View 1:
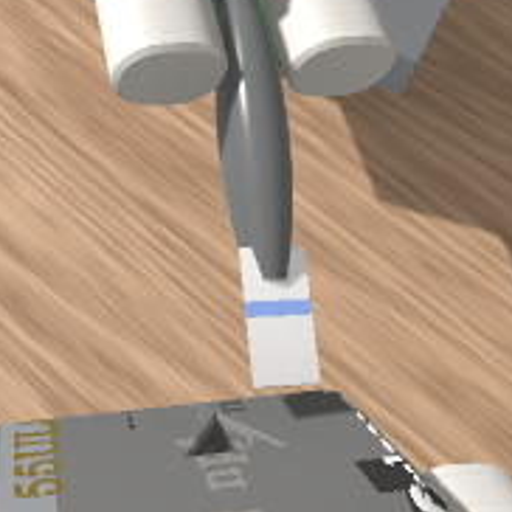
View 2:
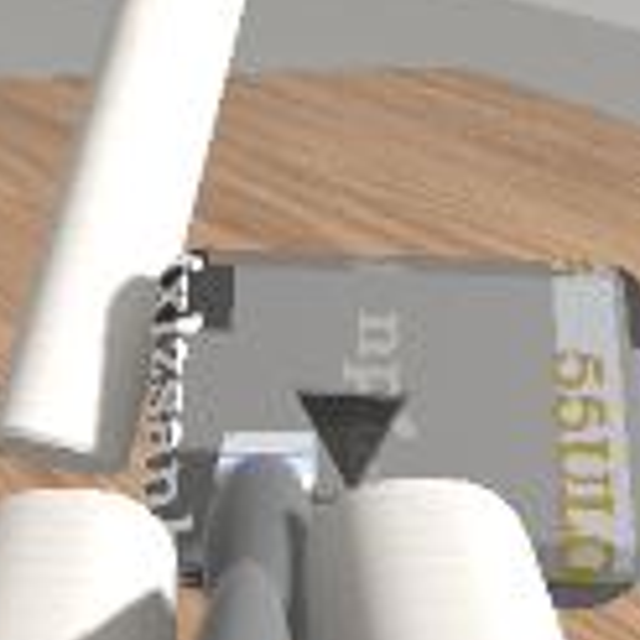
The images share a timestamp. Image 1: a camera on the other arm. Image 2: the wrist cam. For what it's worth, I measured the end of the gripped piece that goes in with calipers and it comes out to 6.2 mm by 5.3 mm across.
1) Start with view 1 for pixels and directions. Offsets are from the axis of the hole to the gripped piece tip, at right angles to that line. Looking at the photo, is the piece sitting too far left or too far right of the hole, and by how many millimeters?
Too far right, 4.4 mm
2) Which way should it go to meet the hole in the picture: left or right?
Left
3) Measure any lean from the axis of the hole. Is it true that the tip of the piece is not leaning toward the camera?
No
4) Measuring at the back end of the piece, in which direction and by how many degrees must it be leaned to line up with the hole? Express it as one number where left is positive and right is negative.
-5°
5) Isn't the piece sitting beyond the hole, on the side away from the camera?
Yes
